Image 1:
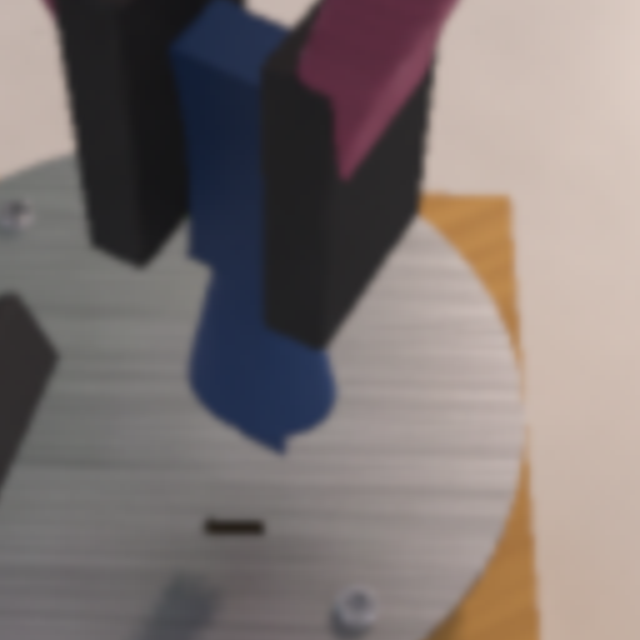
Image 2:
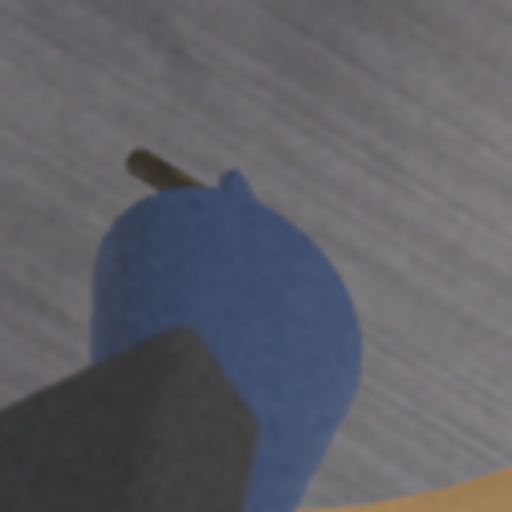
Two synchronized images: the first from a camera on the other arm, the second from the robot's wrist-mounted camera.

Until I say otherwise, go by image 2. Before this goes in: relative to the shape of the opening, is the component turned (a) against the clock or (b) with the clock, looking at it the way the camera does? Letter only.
b
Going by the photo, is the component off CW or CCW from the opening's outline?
It's off 29° CW.
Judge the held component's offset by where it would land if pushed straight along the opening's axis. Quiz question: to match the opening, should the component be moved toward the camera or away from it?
Away from it
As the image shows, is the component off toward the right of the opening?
Yes
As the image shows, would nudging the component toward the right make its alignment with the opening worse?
Yes
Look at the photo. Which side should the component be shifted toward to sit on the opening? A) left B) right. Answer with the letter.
A
